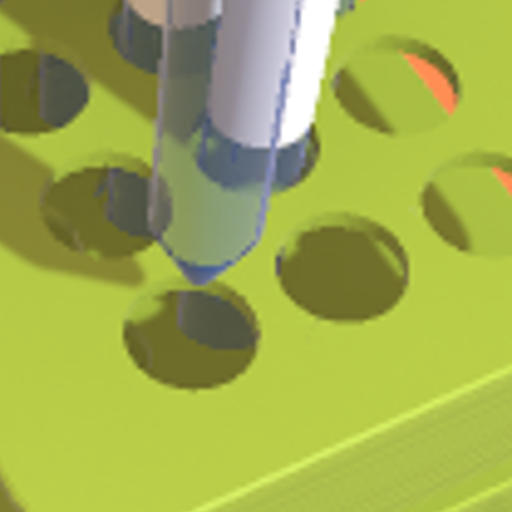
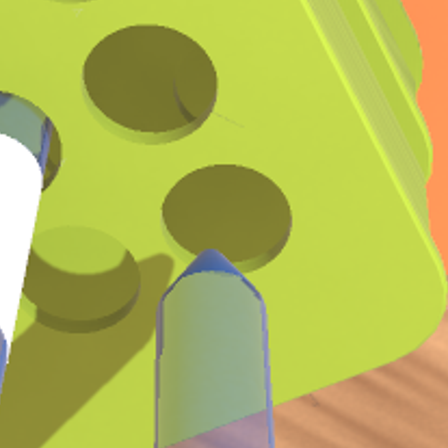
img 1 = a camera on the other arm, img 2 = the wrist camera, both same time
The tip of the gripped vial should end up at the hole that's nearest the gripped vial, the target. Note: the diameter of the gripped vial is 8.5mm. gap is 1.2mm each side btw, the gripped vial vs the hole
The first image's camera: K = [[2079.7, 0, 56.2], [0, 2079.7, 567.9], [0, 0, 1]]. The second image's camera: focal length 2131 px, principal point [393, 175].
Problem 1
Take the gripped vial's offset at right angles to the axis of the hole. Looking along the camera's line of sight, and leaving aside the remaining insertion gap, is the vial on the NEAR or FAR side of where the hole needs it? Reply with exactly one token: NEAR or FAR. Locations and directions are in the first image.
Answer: FAR
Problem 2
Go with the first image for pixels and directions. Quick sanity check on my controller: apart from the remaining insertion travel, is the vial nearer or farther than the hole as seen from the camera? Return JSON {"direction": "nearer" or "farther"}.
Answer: {"direction": "farther"}
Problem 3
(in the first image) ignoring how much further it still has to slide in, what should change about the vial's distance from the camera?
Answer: make it closer
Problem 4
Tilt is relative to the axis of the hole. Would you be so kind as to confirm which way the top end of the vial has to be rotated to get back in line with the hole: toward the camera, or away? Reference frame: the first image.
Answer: Away
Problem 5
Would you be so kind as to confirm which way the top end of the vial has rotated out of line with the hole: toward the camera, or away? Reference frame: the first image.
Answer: Toward
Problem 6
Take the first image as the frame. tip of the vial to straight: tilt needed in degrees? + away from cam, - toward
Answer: -3°
